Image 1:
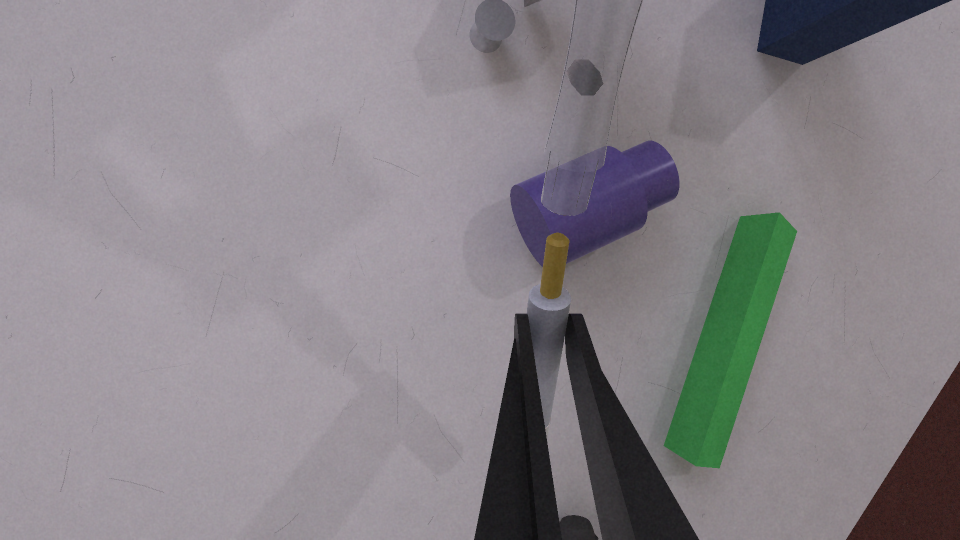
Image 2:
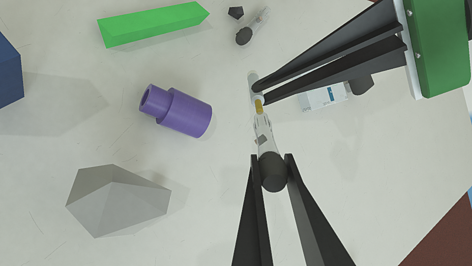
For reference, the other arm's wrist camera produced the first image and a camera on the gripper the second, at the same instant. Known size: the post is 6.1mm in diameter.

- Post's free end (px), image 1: [558, 236]
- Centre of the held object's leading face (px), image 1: [563, 203]
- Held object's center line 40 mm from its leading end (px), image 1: [600, 38]
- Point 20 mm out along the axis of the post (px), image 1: [568, 167]
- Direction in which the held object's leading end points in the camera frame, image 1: [-0.09, 0.77, 0.63]
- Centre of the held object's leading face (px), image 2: [260, 118]
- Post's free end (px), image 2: [259, 112]
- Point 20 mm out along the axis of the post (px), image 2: [262, 124]
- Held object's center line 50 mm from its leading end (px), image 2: [268, 152]
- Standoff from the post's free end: 10.0 mm
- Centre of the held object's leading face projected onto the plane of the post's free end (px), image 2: [259, 112]
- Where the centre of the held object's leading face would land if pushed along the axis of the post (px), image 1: [559, 236]
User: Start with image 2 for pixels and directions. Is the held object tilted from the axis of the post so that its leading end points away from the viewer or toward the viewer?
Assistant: Away
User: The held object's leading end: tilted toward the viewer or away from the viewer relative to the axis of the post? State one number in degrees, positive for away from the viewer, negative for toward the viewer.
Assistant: 4
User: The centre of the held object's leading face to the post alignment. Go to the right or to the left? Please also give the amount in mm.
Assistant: Right, 0.1 mm
